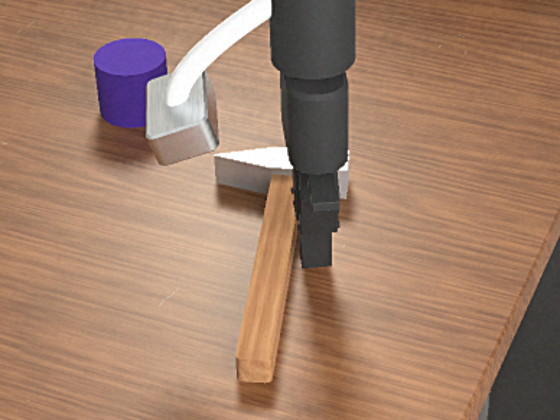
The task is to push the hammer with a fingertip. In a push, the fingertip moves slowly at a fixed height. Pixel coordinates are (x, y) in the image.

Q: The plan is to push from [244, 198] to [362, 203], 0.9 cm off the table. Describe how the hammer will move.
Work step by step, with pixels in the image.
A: In the image, it goes mostly right.
The center of mass is at [291, 183].
The push's line passes below the center of mass.
Pushing right, below the center of mass, turns it counterclockwise.
Answer: It slides, and turns counterclockwise by about 65° (seen from above).
